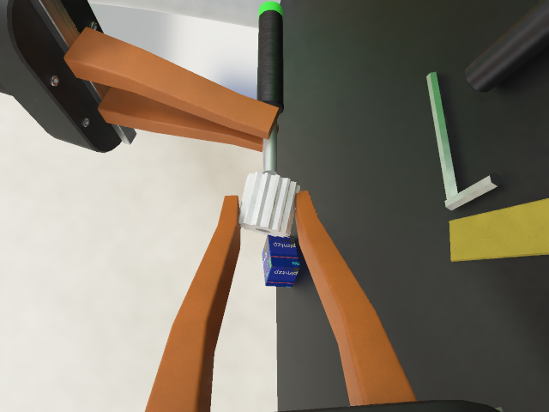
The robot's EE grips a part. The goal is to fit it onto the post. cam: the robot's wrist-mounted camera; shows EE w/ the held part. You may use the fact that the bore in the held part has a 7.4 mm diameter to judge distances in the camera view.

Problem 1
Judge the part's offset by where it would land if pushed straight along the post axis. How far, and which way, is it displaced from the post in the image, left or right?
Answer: 2.1 mm right
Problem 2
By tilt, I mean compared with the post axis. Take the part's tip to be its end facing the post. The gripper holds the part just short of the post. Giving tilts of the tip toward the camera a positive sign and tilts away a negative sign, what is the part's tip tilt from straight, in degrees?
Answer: +11°
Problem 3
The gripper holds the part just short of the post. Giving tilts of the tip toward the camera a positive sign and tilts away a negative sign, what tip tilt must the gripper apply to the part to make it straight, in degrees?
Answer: -11°
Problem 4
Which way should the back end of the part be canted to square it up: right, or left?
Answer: It should be canted right.
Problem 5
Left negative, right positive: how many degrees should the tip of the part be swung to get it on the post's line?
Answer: -12°
